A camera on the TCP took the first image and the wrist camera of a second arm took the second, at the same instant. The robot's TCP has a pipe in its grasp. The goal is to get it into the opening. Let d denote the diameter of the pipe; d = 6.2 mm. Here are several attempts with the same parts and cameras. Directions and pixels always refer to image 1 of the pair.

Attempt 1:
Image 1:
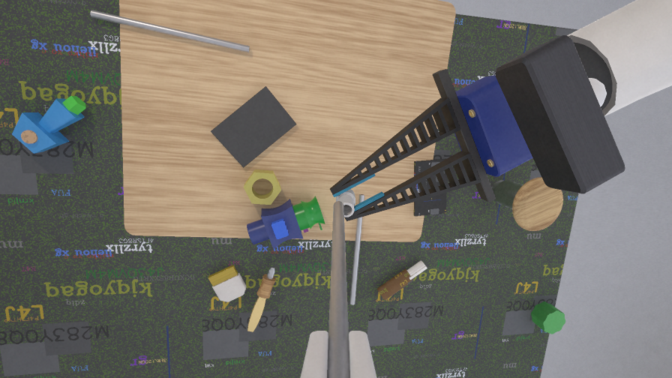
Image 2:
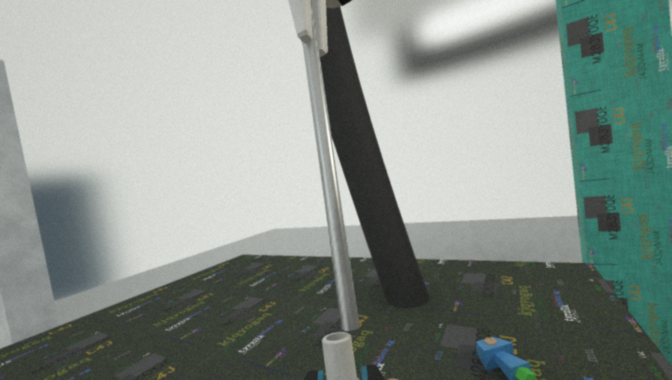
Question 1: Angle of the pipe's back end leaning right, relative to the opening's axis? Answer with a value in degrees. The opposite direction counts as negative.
0.0
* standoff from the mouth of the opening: 0.1 cm

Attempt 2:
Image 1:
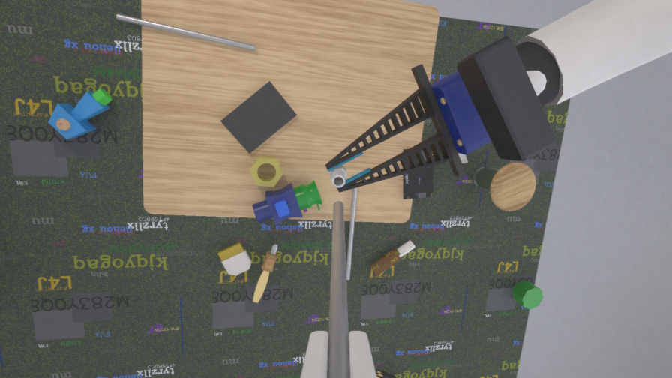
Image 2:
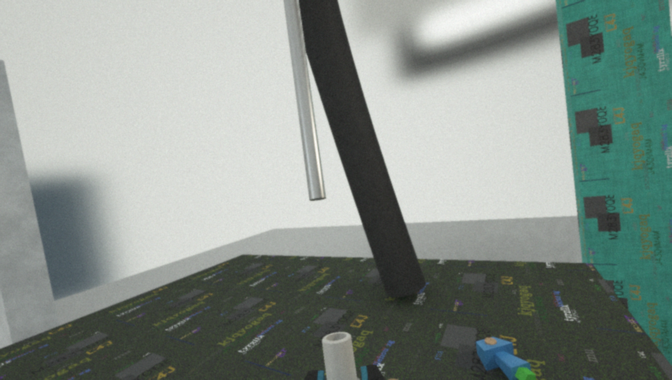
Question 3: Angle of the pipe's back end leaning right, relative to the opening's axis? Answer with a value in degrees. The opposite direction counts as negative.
0.0
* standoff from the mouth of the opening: 4.7 cm

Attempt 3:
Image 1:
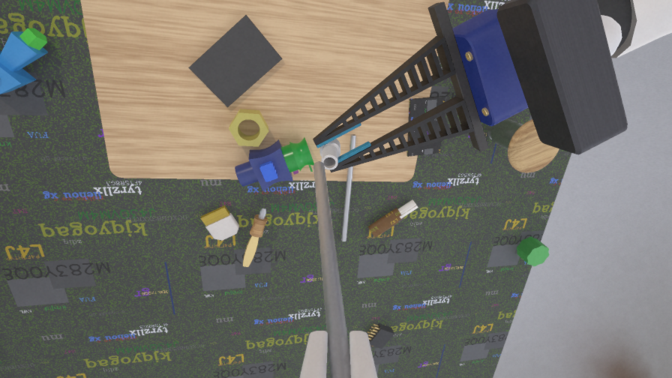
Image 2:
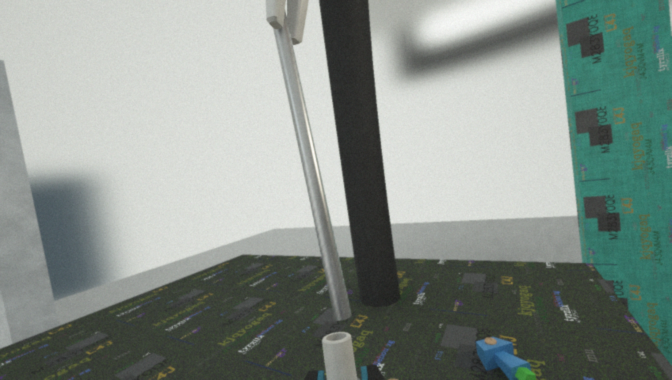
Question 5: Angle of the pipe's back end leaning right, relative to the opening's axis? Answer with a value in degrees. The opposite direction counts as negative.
+5.9
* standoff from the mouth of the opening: 0.5 cm

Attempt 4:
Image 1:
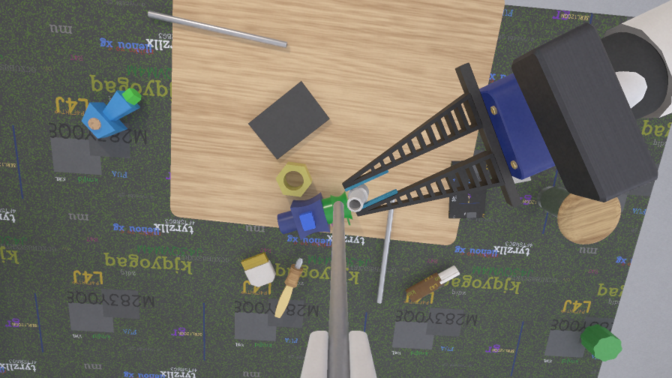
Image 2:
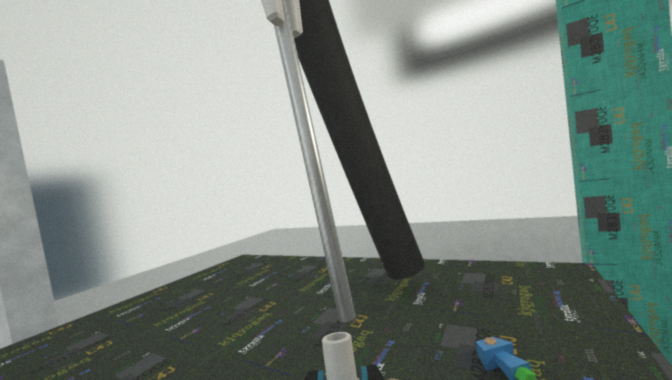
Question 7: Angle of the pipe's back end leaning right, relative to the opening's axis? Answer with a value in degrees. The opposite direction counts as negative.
+9.3
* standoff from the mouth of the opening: 0.3 cm
